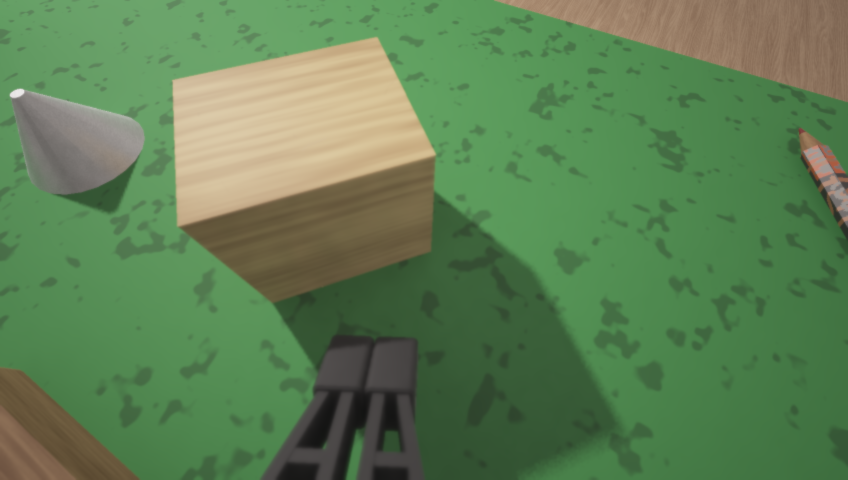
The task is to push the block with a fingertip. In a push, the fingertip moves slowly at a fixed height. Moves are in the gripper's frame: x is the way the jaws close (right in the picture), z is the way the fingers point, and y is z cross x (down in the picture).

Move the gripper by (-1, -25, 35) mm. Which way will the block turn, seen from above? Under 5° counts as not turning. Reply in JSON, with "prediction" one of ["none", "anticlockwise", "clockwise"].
{"prediction": "anticlockwise"}
